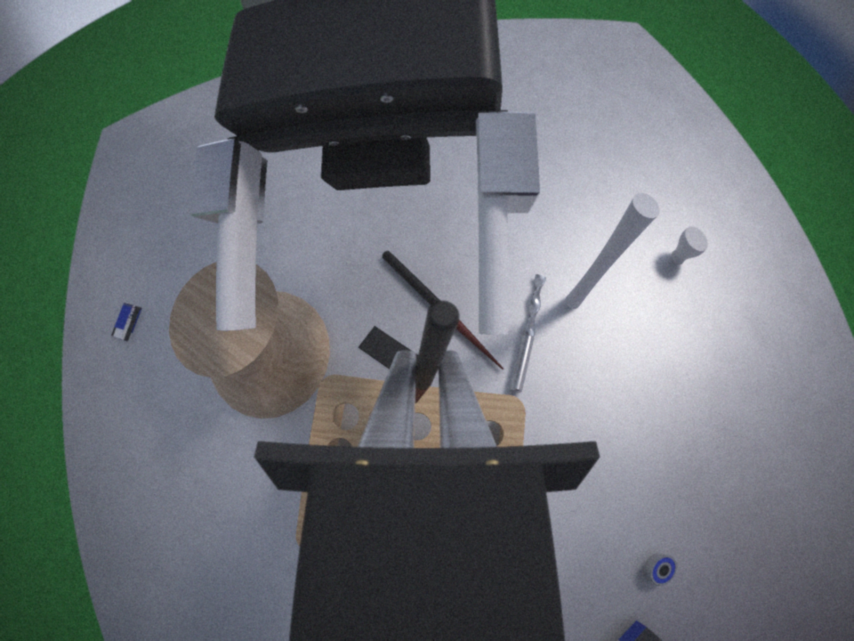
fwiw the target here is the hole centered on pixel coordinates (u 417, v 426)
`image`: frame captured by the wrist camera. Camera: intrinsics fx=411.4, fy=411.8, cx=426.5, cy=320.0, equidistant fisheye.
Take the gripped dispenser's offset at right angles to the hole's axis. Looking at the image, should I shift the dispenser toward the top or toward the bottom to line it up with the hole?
Shift it toward the bottom of the image.
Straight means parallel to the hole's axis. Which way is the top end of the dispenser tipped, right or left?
It's tipped right.
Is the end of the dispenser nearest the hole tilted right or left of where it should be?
left
